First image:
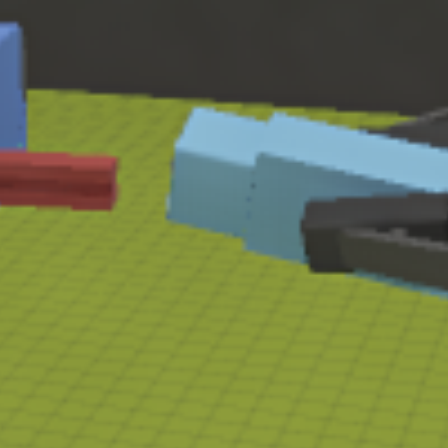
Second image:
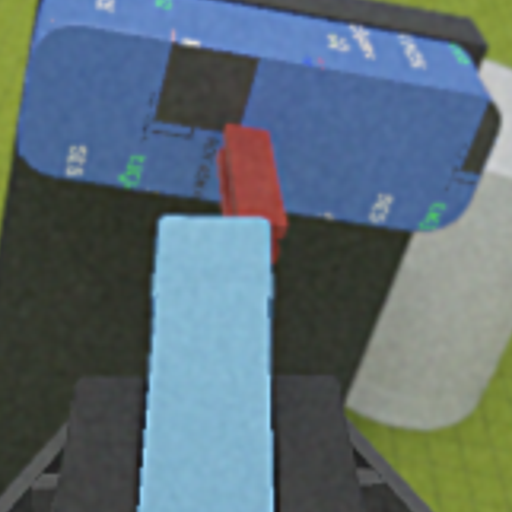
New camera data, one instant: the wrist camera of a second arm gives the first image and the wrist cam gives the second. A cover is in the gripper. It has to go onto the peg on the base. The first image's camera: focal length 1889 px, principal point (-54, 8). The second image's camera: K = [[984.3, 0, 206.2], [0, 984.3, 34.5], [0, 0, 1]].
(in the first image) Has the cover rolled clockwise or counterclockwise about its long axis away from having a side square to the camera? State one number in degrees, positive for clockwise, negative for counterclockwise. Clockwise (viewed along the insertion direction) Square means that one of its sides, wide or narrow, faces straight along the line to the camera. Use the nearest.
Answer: -32

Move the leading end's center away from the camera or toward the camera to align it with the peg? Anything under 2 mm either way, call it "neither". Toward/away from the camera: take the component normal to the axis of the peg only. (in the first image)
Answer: away

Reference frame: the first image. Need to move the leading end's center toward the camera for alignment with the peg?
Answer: no

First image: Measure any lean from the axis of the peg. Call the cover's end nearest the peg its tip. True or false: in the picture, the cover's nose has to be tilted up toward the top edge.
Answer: False

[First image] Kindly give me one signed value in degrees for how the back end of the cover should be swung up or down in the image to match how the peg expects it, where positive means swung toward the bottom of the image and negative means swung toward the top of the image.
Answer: -10°

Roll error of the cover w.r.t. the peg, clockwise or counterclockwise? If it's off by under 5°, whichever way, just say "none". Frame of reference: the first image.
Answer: counterclockwise
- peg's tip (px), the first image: (114, 183)
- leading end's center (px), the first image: (180, 163)
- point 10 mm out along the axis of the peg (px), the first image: (179, 187)
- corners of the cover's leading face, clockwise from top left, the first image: (195, 104), (186, 178), (165, 222), (174, 146)
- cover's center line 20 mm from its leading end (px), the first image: (315, 194)
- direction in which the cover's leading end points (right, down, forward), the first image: [-0.94, -0.20, 0.28]
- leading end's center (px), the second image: (214, 253)
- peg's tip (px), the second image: (257, 242)
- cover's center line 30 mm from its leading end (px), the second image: (207, 489)
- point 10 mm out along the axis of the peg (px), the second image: (264, 292)
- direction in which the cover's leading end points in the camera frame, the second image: [0.03, -0.59, 0.81]
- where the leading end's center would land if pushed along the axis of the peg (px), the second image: (209, 195)
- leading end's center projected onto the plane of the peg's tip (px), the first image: (103, 158)
